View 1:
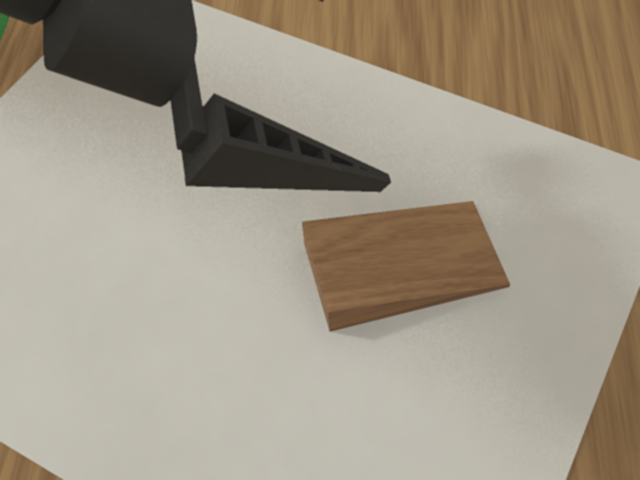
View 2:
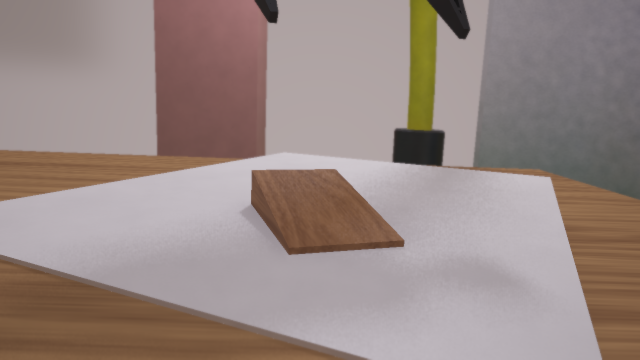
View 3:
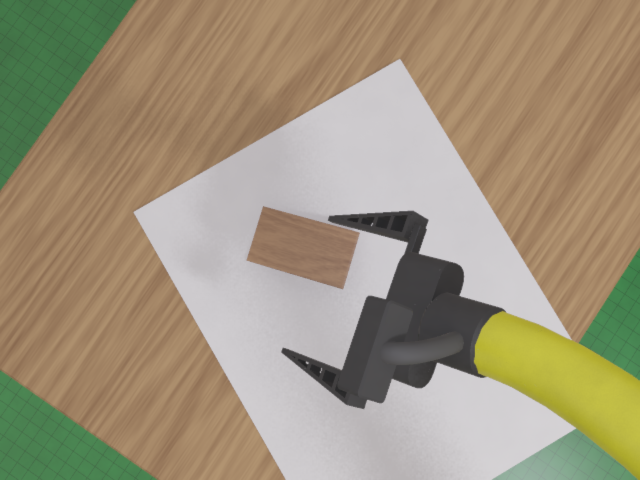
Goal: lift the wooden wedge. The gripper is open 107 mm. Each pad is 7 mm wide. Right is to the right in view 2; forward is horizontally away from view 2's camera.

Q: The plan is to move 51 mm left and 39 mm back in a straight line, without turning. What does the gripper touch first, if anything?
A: Nothing
